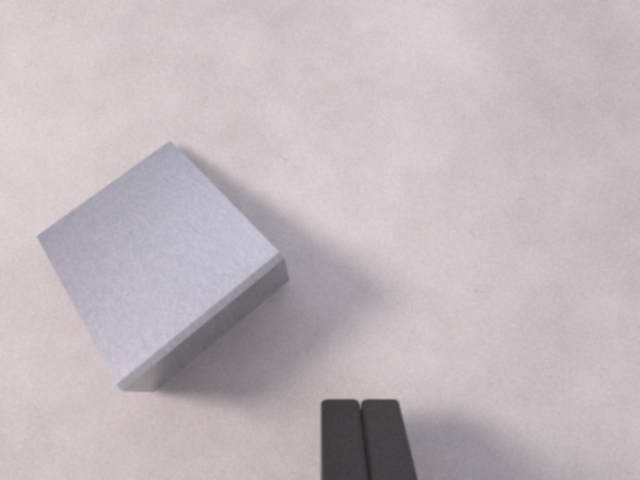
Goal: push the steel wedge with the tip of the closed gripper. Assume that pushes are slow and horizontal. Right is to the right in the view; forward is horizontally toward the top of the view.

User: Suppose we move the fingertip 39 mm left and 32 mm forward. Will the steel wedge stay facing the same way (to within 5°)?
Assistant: Yes.
